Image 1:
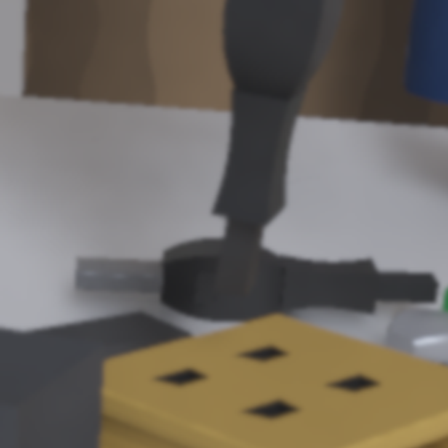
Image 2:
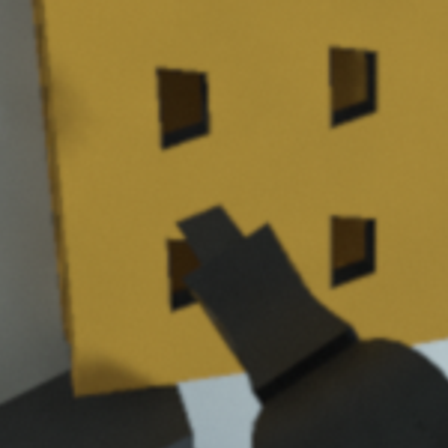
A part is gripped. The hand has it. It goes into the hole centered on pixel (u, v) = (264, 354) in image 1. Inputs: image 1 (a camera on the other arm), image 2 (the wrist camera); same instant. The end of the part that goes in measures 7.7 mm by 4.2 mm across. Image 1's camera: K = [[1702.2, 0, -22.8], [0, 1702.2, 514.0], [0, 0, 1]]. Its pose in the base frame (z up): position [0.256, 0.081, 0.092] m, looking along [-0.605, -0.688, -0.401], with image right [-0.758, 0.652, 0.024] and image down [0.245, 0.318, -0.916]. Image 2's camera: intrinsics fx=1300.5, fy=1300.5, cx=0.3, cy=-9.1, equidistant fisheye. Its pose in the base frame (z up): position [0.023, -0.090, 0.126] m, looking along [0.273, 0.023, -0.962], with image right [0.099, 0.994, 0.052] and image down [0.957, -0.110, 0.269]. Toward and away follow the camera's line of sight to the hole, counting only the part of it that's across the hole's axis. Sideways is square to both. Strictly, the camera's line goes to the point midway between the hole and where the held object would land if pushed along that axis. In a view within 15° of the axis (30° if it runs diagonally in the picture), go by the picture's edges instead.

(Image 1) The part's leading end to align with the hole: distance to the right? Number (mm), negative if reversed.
5.0
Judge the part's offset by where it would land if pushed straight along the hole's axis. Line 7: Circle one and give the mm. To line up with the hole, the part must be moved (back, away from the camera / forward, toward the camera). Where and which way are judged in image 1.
Back, away from the camera, 6.5 mm
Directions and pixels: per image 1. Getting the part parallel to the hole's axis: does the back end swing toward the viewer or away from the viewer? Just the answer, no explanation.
Away
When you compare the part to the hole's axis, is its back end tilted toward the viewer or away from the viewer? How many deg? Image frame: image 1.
3° toward
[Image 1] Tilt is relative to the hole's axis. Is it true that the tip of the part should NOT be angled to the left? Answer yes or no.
yes
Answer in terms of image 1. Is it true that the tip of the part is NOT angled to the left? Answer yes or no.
no
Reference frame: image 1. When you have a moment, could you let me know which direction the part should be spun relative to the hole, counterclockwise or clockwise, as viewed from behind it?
Clockwise
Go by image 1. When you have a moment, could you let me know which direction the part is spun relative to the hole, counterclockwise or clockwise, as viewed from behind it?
Counterclockwise
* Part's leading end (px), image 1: (235, 288)
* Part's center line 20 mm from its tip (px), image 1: (259, 148)
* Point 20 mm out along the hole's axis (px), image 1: (277, 219)
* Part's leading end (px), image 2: (214, 239)
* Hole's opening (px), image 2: (183, 106)
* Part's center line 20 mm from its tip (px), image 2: (294, 352)
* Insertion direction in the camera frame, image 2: [-0.05, -0.27, 0.96]
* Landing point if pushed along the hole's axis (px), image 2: (190, 186)
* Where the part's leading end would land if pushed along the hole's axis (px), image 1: (228, 365)
